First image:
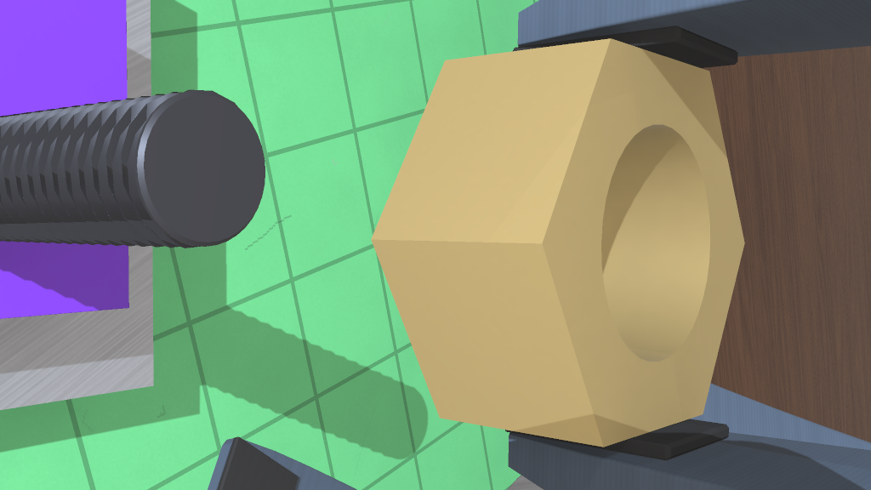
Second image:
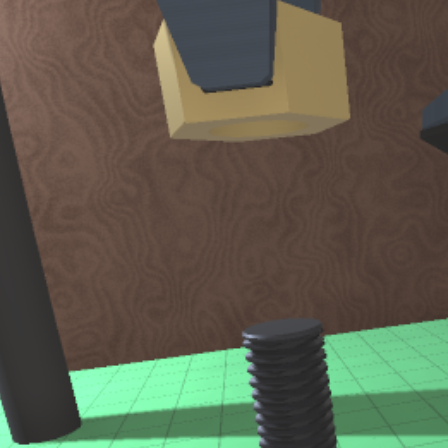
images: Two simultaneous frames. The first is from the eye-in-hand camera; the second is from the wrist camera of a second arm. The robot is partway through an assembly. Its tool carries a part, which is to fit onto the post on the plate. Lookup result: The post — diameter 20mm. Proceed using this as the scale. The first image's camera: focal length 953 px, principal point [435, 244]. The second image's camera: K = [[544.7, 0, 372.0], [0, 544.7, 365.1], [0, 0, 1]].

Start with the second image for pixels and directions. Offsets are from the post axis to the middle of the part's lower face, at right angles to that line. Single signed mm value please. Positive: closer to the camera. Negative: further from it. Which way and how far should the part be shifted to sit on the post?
-8.4
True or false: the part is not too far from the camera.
True
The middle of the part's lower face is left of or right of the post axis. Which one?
right
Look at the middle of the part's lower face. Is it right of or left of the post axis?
right
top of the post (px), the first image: [207, 168]
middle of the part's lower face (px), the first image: [500, 239]
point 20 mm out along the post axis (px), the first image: [320, 163]
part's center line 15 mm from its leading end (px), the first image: [639, 242]
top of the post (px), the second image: [282, 326]
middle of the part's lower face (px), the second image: [259, 129]
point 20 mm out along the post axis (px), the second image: [270, 240]
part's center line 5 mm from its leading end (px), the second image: [255, 102]
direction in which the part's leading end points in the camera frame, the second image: [0.09, 0.95, 0.28]
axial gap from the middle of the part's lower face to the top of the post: 42.3 mm
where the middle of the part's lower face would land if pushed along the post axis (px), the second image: [287, 333]
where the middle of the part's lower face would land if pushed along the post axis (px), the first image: [225, 233]
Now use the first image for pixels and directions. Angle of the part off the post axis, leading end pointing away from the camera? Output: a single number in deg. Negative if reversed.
0.0
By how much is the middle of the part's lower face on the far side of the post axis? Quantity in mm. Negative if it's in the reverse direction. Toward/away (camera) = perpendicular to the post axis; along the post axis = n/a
2.5
